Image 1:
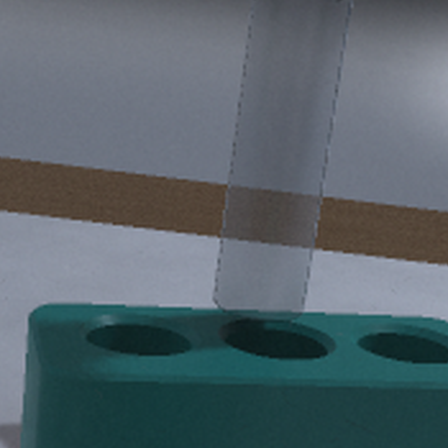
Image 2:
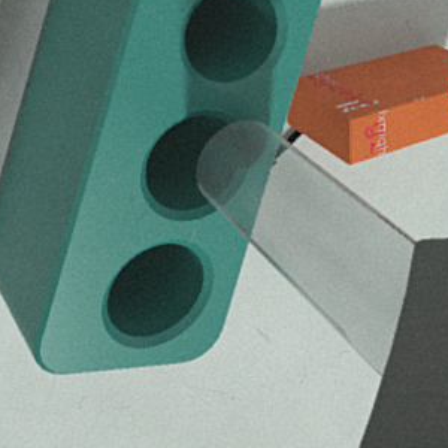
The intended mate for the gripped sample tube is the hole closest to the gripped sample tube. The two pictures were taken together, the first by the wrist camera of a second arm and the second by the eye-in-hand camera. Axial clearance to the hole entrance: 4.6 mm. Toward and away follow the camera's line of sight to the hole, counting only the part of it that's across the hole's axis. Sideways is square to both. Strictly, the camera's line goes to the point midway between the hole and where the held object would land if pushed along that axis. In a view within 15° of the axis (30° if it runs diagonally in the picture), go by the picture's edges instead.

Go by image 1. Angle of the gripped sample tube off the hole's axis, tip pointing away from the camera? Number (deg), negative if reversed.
+1
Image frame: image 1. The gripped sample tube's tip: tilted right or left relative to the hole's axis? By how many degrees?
Left, 1 degree
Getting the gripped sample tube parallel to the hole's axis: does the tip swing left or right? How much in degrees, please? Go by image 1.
Right, 1 degree
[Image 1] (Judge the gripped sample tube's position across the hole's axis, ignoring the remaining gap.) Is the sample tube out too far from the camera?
Yes
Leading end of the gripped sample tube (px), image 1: x=258, y=308
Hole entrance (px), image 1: x=277, y=338
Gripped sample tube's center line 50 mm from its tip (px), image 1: x=290, y=81
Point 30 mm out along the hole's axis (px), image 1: x=294, y=204
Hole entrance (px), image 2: x=197, y=166
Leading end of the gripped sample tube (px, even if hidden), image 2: x=237, y=161
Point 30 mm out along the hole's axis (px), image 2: x=263, y=224
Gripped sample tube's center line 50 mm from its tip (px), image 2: x=360, y=270
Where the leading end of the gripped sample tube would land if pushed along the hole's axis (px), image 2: x=228, y=154
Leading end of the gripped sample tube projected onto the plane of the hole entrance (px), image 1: x=255, y=327
